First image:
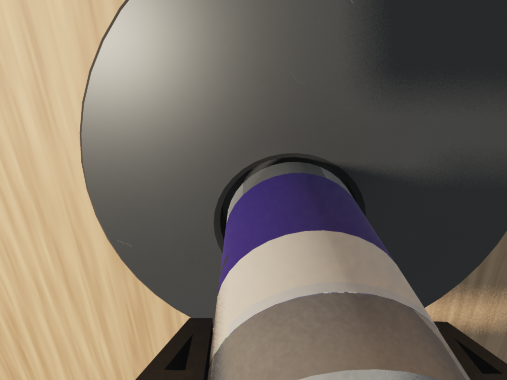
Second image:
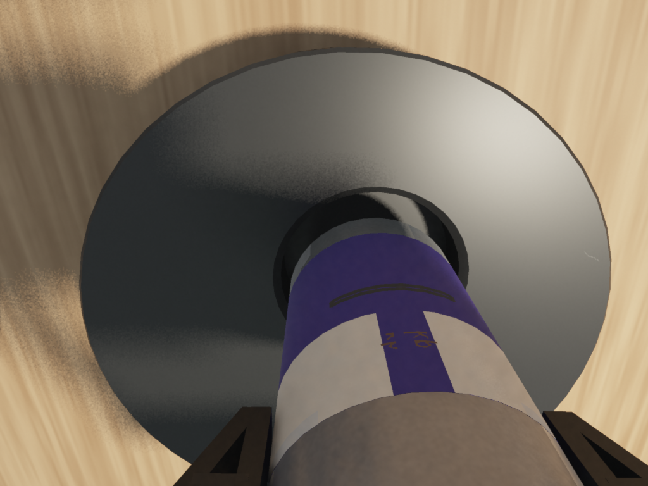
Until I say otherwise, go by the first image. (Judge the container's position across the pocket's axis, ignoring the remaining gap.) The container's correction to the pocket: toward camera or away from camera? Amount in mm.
Away from camera, 2.5 mm.

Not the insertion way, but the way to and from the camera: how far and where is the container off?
2.5 mm too close to the camera

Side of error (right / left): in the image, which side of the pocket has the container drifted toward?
Right

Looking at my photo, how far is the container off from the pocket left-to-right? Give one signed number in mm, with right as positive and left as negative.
+0.6 mm
